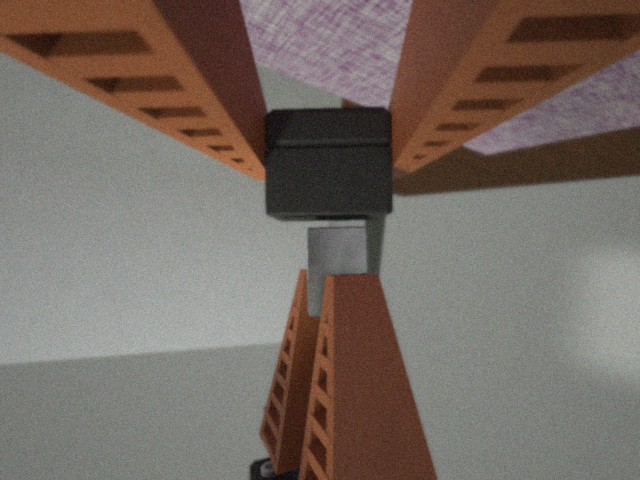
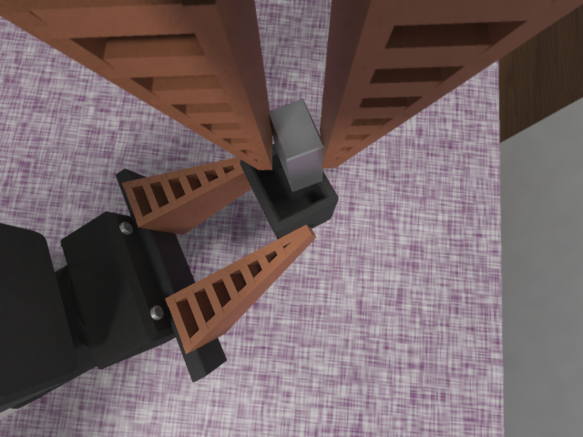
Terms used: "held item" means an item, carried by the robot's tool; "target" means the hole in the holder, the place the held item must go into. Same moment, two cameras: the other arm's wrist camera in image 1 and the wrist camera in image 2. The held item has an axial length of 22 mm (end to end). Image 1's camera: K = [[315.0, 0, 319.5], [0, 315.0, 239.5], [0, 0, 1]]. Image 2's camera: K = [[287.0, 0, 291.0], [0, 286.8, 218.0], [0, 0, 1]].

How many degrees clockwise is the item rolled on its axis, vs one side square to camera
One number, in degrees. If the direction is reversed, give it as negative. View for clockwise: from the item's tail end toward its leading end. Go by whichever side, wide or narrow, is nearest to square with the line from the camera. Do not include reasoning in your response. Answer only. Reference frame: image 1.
8
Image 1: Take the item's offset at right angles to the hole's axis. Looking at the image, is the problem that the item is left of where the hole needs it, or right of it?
It's right of it.
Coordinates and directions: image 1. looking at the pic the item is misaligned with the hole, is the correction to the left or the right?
to the left
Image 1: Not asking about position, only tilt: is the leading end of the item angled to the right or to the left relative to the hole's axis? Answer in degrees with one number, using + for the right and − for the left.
-1
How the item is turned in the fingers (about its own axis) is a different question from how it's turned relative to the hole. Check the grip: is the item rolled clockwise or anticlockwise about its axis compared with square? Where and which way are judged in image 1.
anticlockwise
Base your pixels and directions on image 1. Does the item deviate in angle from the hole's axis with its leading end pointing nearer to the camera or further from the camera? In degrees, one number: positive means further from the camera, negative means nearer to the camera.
2
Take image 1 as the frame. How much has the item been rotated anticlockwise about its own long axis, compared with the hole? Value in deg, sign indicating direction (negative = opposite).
-7
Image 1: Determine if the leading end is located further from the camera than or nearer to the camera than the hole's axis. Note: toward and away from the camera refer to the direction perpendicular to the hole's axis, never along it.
further
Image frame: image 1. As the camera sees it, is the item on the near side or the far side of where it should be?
the far side
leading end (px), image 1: x=333, y=228
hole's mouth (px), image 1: x=328, y=218
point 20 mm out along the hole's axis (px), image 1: x=329, y=296
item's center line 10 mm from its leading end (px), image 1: x=335, y=265
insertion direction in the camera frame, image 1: [-0.01, -1.00, 0.01]
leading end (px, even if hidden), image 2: x=299, y=166
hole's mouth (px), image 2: x=287, y=179
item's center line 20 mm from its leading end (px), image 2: x=295, y=133
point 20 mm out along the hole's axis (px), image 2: x=284, y=150
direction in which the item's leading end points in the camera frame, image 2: [0.07, 0.25, 0.96]
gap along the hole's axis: 2.4 mm
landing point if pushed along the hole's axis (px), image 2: x=299, y=169
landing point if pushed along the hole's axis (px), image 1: x=333, y=219
